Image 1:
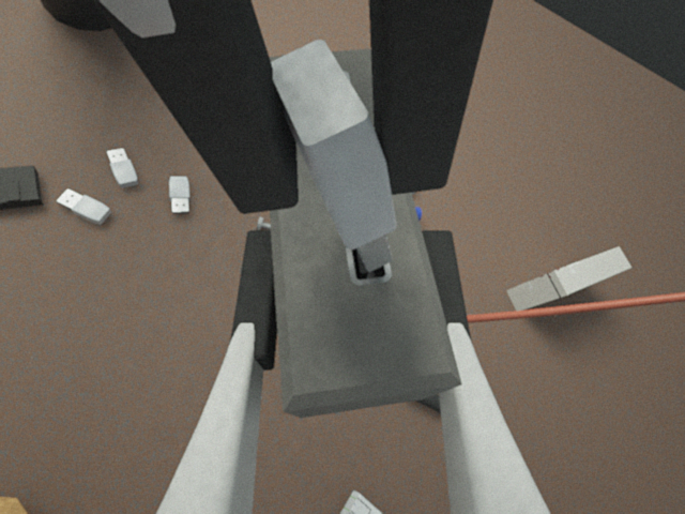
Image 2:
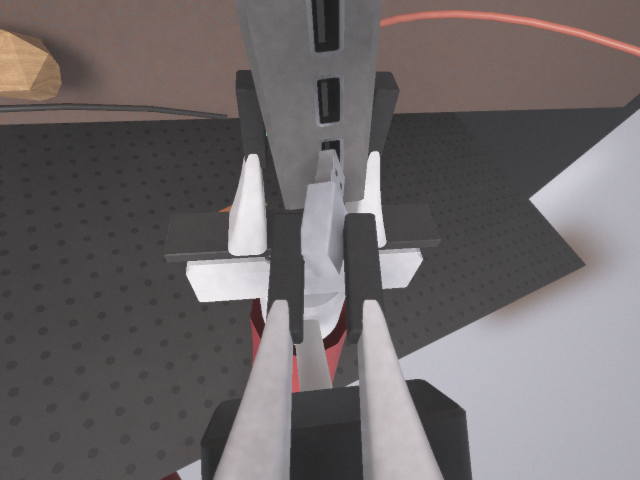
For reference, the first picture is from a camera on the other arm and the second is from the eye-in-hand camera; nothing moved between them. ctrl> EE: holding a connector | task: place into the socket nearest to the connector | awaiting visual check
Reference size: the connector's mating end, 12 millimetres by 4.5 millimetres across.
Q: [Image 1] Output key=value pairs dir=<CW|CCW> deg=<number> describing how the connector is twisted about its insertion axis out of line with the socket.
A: dir=CCW deg=13.6
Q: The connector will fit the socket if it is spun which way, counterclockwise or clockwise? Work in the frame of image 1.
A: clockwise
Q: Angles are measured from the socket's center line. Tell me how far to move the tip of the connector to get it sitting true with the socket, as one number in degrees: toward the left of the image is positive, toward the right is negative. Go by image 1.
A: 12.6°
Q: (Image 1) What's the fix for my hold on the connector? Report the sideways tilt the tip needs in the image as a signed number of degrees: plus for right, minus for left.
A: -12.6°
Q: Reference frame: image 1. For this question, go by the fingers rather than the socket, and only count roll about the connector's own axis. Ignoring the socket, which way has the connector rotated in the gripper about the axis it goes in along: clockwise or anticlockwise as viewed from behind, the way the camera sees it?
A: anticlockwise
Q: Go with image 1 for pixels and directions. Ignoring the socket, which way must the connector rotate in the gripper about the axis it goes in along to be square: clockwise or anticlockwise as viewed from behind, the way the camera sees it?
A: clockwise
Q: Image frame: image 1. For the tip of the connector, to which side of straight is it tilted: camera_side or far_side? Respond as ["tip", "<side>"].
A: ["tip", "far_side"]
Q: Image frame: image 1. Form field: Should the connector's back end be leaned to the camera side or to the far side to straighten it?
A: The back end should be leaned 3.4° to the far side.
